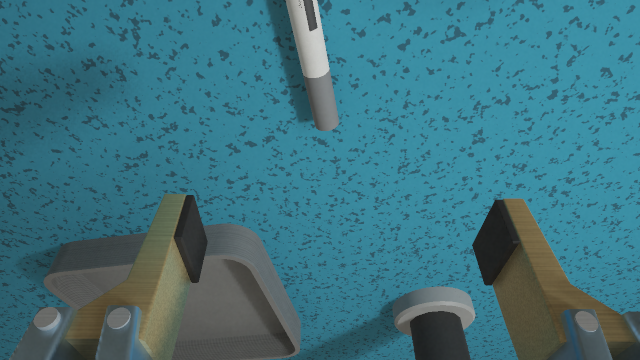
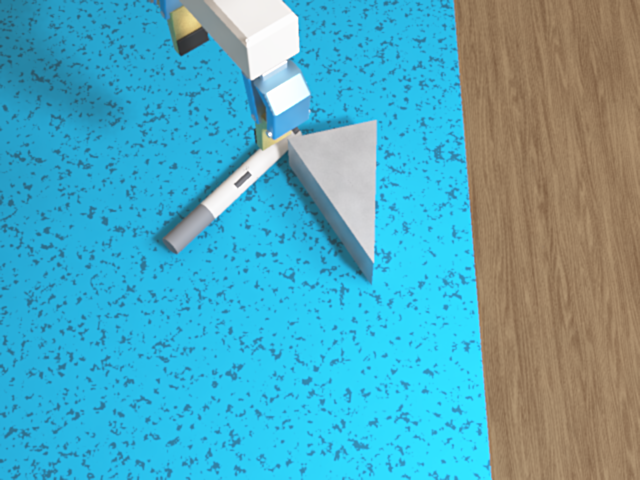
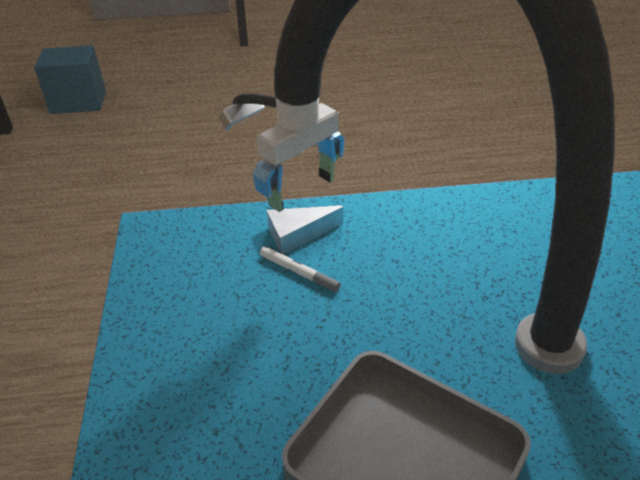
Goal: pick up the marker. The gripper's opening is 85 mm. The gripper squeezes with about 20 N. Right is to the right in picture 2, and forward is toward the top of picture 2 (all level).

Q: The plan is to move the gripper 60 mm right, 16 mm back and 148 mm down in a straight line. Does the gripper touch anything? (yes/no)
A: yes
